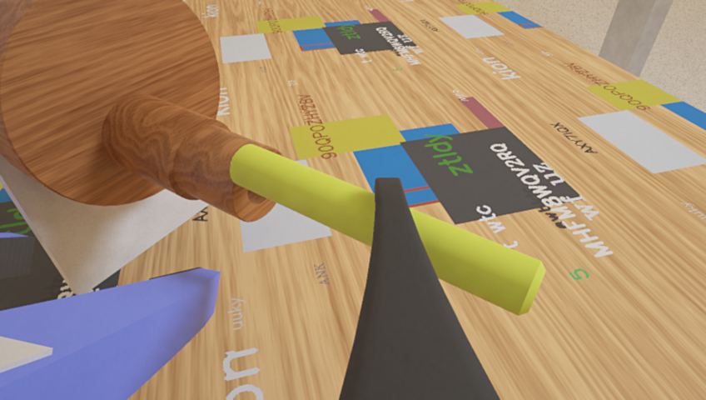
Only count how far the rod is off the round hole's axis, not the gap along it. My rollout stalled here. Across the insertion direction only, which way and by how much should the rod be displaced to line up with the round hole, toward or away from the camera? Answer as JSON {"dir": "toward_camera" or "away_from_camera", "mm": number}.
{"dir": "away_from_camera", "mm": 13.6}
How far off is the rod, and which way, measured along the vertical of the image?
4.1 mm toward the top
